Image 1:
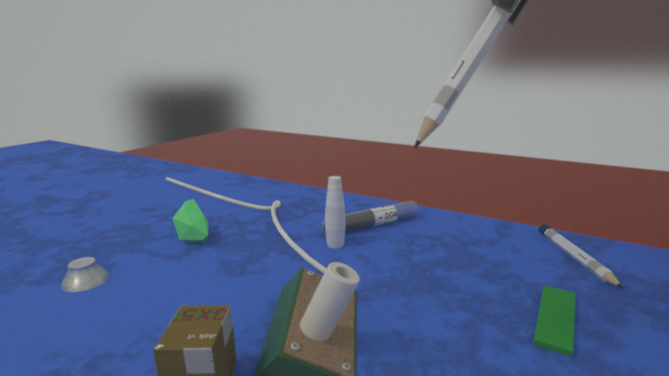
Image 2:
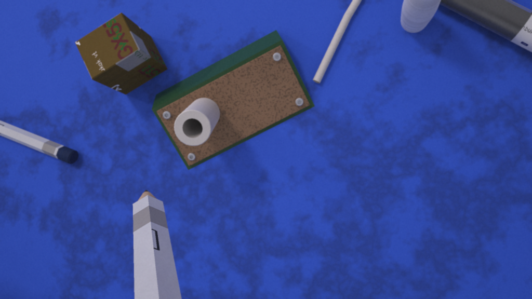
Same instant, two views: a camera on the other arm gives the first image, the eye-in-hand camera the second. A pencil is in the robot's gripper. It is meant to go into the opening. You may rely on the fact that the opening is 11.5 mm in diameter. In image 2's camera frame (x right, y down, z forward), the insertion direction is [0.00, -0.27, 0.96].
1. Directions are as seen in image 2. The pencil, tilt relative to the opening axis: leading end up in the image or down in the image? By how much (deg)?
up, 1°
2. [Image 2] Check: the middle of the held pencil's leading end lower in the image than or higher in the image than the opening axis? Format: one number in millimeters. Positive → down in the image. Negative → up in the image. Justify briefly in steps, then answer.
Leading end at [146, 191], opening at [192, 128]
Gap along the axis ≈ 87.7 mm
Pushed straight in, it lands at [190, 134]
Its miss has a component of 6.0 px down in the image
Scale that way ≈ 1.7 px/mm
Offset = 6.0 / 1.7 = 3.5 mm
Answer: 3.5
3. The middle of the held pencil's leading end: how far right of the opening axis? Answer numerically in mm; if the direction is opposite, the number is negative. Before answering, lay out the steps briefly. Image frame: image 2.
Leading end at [146, 191], opening at [192, 128]
Gap along the axis ≈ 87.7 mm
Pushed straight in, it lands at [190, 134]
Its miss has a component of 2.8 px left
Scale that way ≈ 1.74 px/mm
Offset = 2.8 / 1.74 = 1.6 mm
Answer: -1.6
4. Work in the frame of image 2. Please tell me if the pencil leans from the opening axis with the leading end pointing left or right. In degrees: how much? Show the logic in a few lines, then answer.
Leading end at [146, 191]
50 mm back along its center line: [153, 263]
If it were straight, that would be at [87, 267]
The difference has a component of 62.5 px right
At about 4.04 px/mm, that's 62.5 / 4.04 = 15.5 mm
Its rear end leans asin(15.5 / 50) = 18° that way, so its leading end points left
Answer: left, 18°
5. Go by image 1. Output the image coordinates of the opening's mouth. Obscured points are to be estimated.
[344, 272]
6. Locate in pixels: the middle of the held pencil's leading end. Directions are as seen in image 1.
[414, 148]
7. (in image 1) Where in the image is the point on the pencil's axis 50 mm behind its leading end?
[464, 69]
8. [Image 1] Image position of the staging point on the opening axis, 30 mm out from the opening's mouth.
[365, 232]
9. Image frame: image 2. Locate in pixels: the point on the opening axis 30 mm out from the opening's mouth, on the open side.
[181, 141]
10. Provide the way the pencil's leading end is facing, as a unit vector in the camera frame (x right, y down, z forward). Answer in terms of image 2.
[-0.31, -0.27, 0.91]
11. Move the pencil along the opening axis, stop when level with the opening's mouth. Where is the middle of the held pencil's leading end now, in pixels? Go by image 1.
[347, 276]
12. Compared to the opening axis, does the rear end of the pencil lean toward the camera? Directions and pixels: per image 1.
no
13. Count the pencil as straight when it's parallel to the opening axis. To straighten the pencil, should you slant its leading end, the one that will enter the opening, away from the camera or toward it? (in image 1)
away
